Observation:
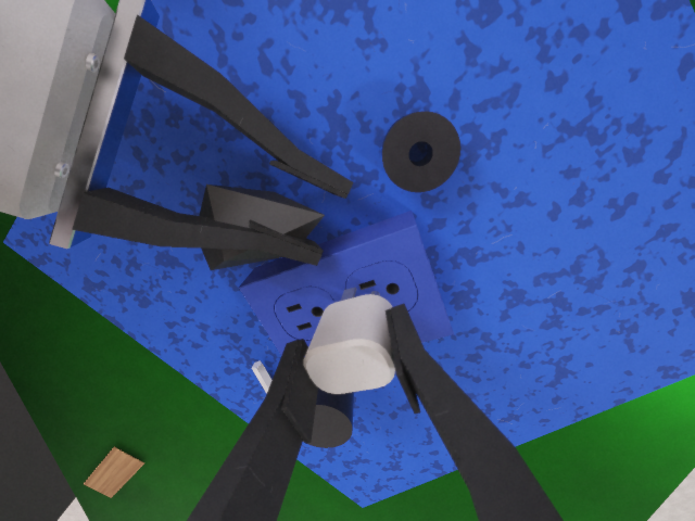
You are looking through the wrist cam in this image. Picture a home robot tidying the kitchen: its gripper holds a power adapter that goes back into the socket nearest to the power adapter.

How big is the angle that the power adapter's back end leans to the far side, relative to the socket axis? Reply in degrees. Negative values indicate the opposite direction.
+1

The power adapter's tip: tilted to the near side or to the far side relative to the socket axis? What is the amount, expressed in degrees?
near side, 1°

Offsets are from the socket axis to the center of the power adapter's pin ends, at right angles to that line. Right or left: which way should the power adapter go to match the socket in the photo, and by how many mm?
Right, 8.4 mm

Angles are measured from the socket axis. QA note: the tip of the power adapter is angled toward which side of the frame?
Right

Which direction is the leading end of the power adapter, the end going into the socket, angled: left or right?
right

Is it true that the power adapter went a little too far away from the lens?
Yes

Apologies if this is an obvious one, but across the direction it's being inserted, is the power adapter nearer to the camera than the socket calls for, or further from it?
further

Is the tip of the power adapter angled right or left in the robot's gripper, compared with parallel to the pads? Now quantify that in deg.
right, 9°

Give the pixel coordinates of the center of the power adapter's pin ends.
x=364, y=297

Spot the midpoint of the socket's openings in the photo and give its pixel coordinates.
x=381, y=292

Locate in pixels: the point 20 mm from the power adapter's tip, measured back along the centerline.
x=358, y=321

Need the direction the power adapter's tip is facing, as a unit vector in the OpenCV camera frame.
[0.18, -0.44, 0.88]

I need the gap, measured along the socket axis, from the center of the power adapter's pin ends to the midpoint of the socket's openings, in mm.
0.9 mm

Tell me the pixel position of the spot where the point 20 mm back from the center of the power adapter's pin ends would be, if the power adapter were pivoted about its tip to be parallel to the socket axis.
x=362, y=320

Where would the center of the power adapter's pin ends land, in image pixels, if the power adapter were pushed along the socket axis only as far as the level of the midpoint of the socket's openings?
x=364, y=296

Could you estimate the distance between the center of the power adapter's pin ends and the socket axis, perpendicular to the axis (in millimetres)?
8.9 mm
